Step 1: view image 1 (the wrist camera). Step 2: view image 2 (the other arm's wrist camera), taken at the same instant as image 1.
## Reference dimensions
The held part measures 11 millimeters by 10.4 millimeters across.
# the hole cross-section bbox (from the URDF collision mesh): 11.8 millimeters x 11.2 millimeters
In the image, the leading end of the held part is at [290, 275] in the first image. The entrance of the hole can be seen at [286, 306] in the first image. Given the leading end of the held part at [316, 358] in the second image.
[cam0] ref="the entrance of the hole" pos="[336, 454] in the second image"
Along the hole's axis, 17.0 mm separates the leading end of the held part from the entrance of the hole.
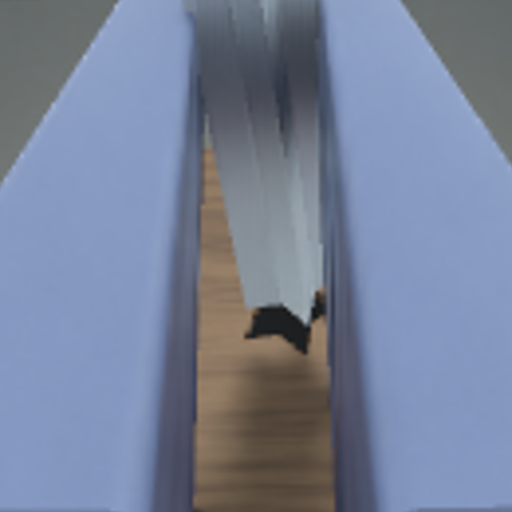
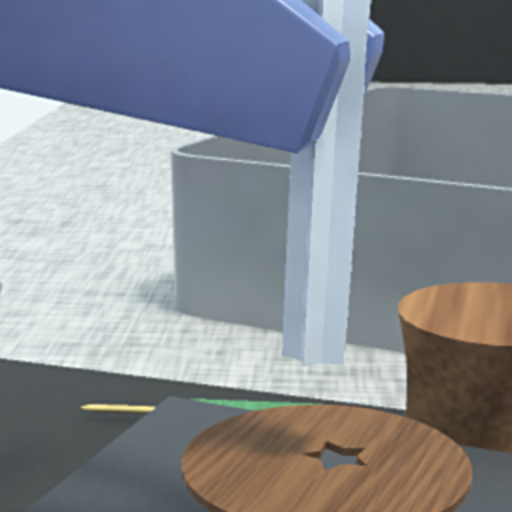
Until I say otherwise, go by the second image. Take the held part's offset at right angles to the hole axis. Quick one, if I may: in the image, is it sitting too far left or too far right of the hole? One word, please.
left

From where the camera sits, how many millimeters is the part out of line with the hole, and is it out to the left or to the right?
4.2 mm, to the left

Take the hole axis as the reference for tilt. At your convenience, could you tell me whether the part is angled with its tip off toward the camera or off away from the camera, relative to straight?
Toward

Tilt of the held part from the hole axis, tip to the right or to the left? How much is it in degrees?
1 degree left

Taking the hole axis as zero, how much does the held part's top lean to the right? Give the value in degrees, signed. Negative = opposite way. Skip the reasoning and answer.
1
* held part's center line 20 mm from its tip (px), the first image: [275, 183]
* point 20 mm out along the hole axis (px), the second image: [342, 344]
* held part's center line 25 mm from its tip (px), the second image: [325, 202]
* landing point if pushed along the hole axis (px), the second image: [312, 450]
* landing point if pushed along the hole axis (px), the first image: [288, 343]

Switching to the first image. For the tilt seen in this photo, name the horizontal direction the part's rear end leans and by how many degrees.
Left, 4°

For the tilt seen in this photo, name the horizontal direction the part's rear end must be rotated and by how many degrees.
Right, 4°
